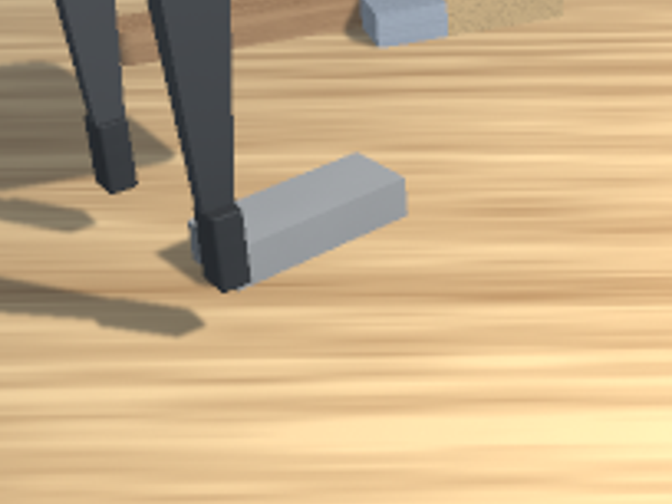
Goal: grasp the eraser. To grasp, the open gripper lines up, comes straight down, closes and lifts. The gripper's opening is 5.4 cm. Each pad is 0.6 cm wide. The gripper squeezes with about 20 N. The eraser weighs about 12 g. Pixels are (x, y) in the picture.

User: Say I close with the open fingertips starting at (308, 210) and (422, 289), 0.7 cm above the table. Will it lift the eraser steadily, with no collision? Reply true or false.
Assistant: false
